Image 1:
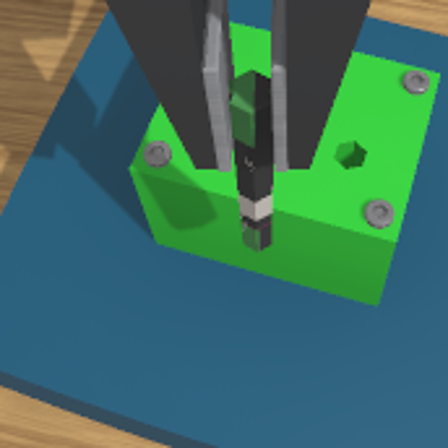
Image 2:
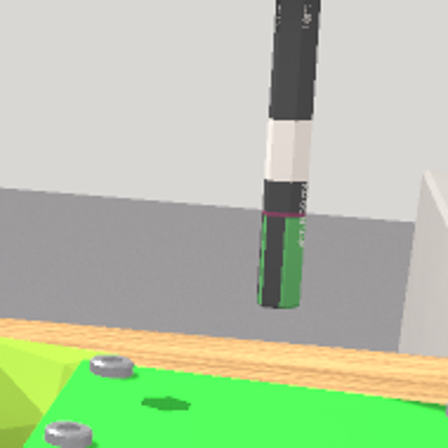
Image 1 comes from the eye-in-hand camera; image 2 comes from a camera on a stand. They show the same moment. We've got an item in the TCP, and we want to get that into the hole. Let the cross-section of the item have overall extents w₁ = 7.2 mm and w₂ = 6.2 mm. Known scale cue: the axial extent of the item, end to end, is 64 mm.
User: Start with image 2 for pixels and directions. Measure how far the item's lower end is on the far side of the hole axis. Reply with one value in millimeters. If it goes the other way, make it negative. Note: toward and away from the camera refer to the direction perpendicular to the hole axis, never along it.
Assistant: +30.0
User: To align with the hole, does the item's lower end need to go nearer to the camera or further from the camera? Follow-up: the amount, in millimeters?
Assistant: nearer, 30.0 mm
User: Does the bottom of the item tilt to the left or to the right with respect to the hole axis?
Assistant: right
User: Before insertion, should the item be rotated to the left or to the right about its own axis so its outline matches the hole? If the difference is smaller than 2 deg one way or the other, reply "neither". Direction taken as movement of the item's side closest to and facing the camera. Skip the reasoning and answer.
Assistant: left
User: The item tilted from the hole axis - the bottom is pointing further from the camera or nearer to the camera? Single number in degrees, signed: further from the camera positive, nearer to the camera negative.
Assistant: -6
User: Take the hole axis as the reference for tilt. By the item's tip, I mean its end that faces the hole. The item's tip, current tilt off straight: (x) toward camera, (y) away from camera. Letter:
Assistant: x
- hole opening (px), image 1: (350, 154)
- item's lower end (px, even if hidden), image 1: (257, 237)
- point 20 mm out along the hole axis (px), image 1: (356, 108)
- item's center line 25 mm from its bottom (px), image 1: (255, 194)
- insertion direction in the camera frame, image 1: [-0.01, 0.43, 0.90]
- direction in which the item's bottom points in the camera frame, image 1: [-0.03, 0.34, 0.94]
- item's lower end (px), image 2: (277, 306)
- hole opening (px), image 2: (166, 403)
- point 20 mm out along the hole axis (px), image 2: (179, 274)
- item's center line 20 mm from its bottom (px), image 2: (286, 181)
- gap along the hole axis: 9.4 mm
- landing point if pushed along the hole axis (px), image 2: (270, 362)
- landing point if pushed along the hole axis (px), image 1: (259, 254)
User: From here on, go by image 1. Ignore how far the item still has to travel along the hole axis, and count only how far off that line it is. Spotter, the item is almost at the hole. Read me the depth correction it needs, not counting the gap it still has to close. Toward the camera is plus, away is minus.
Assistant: -27.0 mm
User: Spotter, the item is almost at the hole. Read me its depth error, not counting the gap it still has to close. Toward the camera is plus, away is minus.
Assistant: +27.0 mm
